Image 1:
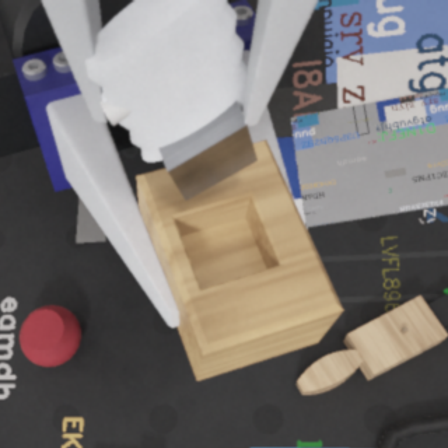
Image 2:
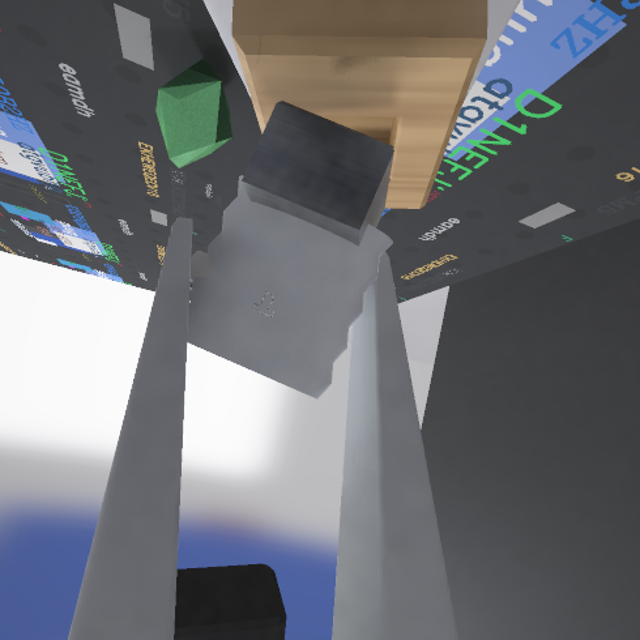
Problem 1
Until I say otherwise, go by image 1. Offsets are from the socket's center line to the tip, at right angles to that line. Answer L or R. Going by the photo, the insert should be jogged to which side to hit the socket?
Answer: R
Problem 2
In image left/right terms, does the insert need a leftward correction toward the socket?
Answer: No
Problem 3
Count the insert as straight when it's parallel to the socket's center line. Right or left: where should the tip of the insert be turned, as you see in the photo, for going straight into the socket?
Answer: left
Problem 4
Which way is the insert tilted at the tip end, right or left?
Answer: Right
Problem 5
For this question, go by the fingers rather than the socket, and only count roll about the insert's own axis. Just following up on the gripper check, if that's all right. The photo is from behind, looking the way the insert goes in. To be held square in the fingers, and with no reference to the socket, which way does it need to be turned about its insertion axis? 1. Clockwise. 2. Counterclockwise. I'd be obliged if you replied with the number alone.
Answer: 1
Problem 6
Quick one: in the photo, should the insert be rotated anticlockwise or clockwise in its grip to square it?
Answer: It should be rotated clockwise in its grip.
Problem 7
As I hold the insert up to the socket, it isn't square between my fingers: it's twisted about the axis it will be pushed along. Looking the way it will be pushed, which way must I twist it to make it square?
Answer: Clockwise
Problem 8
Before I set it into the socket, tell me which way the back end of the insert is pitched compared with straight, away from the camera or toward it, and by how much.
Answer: Toward the camera by 11°
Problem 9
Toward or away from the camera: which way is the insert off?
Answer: Away from the camera
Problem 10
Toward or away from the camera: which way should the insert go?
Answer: Toward the camera
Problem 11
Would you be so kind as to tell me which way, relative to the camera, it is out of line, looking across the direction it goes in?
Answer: Away from the camera
